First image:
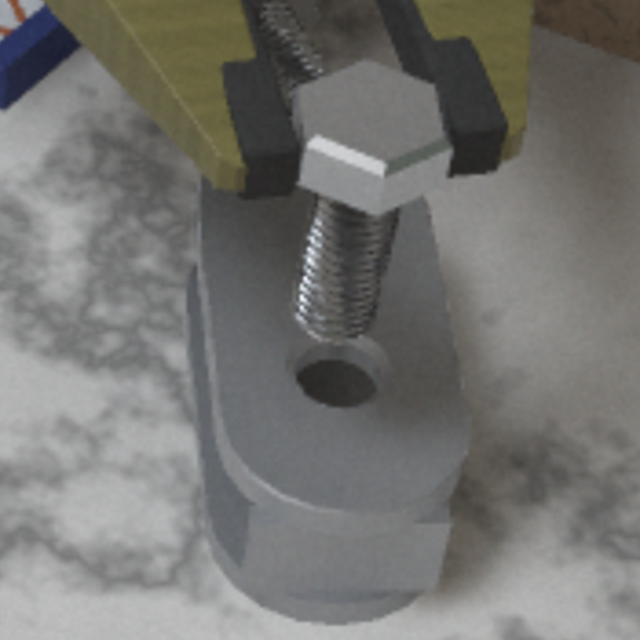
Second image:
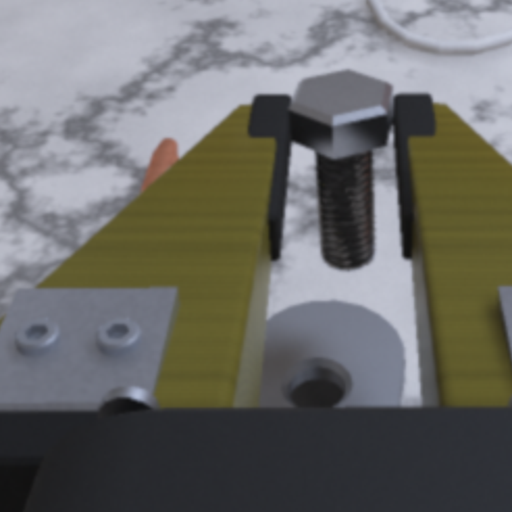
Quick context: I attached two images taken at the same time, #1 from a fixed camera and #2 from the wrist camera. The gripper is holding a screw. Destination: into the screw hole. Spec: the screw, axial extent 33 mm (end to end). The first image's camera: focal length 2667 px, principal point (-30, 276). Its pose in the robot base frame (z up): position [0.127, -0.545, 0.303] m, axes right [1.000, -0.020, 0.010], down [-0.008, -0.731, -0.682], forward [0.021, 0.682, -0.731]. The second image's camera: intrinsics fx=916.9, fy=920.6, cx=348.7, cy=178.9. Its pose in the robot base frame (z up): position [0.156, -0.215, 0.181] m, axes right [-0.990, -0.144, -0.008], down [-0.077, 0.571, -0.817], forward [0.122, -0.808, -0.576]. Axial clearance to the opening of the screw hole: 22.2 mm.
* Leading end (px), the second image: (348, 254)
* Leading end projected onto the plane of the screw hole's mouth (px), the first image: (312, 435)
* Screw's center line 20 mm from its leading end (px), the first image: (357, 193)
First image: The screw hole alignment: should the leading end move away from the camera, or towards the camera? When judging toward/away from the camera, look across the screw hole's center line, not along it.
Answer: Away
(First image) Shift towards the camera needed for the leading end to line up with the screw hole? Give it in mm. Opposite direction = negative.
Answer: -12
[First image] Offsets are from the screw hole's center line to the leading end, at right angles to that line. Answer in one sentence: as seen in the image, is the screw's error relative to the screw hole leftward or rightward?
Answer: Its error is leftward.
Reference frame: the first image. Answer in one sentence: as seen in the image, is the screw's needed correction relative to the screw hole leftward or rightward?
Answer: Its needed correction is rightward.
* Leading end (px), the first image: (332, 312)
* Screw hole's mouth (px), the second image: (316, 383)
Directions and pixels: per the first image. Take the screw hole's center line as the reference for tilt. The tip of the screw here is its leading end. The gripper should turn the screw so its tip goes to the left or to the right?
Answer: So the tip goes to the right.
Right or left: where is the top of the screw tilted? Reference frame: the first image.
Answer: right
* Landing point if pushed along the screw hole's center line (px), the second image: (349, 344)
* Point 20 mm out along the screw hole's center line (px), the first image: (357, 257)
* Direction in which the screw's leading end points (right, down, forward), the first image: [-0.04, 0.67, 0.74]
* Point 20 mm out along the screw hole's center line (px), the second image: (313, 303)
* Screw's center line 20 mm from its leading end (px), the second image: (344, 160)
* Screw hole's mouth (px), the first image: (339, 368)
